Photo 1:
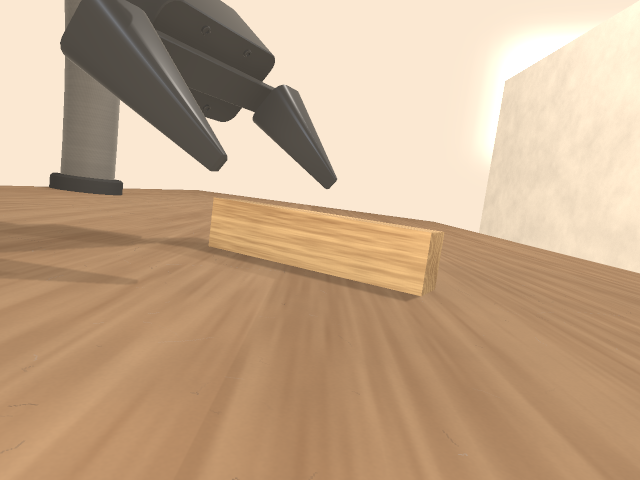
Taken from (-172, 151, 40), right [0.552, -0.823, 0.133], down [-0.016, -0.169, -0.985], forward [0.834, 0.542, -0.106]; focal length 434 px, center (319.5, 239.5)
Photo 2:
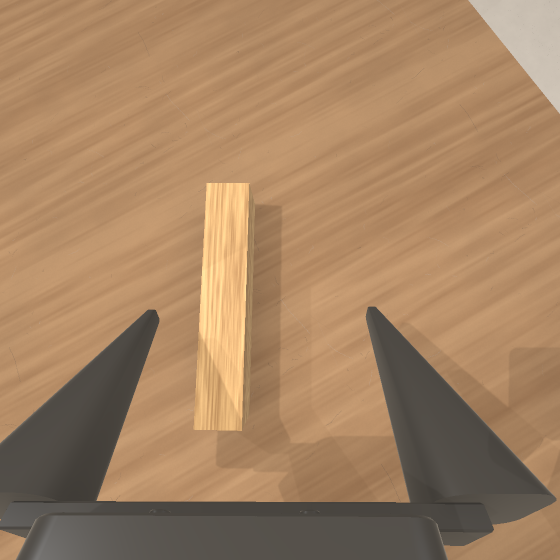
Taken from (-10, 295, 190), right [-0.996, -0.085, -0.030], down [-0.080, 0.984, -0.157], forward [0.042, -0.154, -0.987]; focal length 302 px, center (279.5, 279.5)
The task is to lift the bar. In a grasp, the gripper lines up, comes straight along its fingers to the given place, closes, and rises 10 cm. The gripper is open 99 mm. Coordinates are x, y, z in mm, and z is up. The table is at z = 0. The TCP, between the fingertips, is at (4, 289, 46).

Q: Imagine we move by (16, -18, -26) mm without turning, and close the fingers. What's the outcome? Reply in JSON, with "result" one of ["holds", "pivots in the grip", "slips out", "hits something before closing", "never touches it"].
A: {"result": "holds"}
